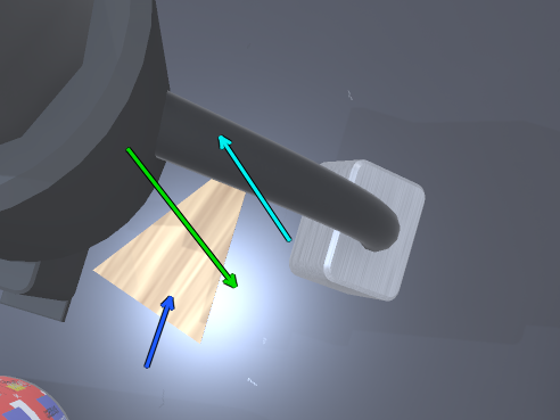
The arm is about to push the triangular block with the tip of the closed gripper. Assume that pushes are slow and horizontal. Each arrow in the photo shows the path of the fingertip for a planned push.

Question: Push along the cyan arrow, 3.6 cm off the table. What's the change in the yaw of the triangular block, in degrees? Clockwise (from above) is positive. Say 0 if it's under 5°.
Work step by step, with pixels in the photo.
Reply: The push goes from (289, 239) to (220, 137).
In the photo, it goes mostly up.
The center of mass is at (186, 255).
The push's line passes right of the center of mass.
Pushing up, right of the center of mass, turns it counterclockwise.
Answer: -22
